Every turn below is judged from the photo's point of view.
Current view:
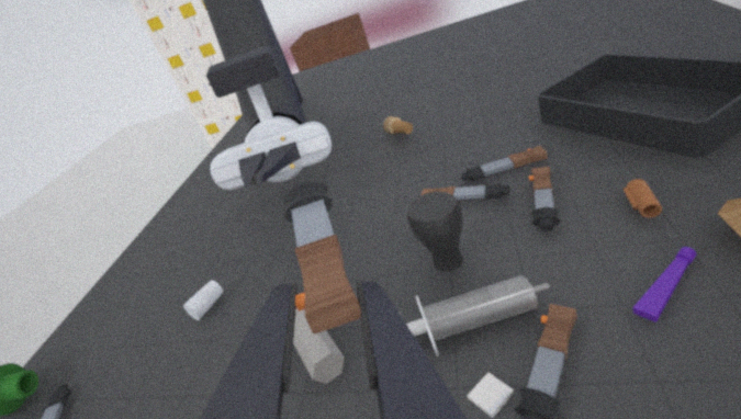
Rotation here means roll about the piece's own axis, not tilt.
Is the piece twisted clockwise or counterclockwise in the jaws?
counterclockwise

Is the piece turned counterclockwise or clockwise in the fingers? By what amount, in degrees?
counterclockwise, 16 deg
